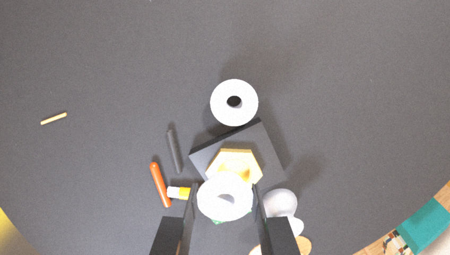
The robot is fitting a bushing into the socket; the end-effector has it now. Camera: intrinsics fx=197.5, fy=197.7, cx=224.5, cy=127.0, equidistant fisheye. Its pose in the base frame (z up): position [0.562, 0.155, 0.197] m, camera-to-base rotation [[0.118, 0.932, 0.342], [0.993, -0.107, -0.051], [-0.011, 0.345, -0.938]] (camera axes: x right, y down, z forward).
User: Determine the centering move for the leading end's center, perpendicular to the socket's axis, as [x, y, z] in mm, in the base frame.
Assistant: [13.5, 7.6, 0.0]
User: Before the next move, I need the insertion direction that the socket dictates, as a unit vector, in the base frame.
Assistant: [0.00, 0.00, -1.00]
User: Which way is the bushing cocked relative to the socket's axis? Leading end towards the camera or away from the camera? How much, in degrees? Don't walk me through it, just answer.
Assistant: 2 degrees away
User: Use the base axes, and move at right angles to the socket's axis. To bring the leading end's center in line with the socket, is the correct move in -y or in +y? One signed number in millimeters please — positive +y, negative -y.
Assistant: 7.6
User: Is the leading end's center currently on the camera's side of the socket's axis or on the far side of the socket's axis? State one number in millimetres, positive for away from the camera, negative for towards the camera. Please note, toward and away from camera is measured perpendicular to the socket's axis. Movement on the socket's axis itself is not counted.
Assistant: -12.7
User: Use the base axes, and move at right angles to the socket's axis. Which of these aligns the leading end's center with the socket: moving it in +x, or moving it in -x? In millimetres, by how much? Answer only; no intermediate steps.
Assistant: 13.5 mm +x
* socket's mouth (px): [234, 174]
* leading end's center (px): [225, 187]
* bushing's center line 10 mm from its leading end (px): [225, 194]
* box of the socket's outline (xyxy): [218, 160, 250, 187]
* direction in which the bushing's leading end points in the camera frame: [0.00, -0.31, 0.95]
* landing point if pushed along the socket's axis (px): [225, 164]
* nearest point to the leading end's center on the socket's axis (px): [235, 198]
